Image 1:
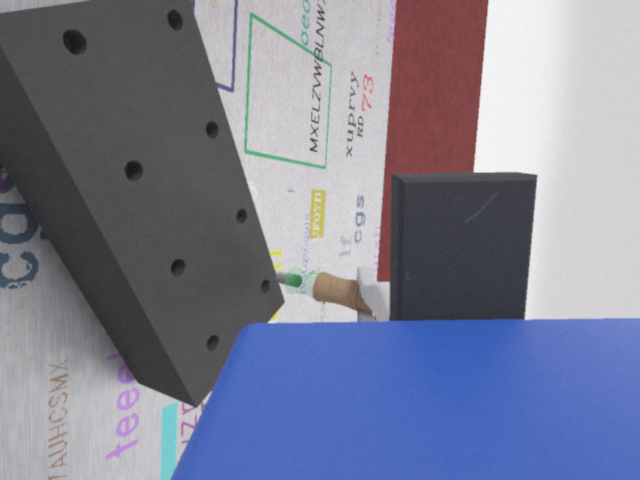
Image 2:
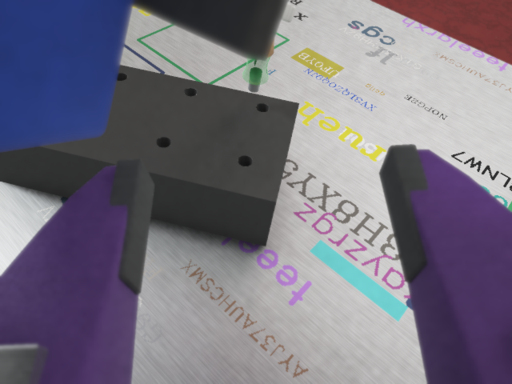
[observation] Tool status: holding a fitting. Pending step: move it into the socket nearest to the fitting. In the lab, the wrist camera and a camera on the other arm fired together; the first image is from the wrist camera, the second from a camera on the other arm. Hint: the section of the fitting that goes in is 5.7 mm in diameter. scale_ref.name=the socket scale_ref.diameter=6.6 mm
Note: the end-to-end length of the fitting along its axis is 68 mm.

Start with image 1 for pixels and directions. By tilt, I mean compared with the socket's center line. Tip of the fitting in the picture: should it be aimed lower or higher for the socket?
lower

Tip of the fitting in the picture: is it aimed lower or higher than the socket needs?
higher

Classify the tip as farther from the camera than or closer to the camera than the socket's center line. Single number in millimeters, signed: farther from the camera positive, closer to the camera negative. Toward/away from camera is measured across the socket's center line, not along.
-3

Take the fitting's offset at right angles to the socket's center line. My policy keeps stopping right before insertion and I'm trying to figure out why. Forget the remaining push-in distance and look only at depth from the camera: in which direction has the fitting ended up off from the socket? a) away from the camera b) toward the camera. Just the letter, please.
b

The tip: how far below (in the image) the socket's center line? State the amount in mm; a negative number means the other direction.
-5

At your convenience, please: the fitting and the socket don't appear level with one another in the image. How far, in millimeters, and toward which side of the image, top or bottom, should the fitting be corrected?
Toward the bottom, 5 mm
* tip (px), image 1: (279, 276)
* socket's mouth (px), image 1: (265, 286)
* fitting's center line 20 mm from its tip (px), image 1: (316, 285)
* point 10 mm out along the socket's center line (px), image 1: (283, 289)
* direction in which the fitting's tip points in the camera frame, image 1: [-0.85, -0.14, 0.51]
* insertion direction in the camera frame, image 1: [-0.86, -0.09, 0.50]
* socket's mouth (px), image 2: (262, 107)
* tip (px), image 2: (253, 88)
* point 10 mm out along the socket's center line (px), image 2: (264, 91)
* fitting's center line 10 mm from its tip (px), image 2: (256, 71)
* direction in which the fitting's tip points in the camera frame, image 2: [-0.11, 0.59, 0.80]
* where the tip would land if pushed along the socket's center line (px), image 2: (252, 102)
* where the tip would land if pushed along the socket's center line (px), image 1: (264, 274)

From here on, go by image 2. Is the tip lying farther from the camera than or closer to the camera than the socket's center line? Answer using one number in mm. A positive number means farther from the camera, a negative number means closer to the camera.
+2
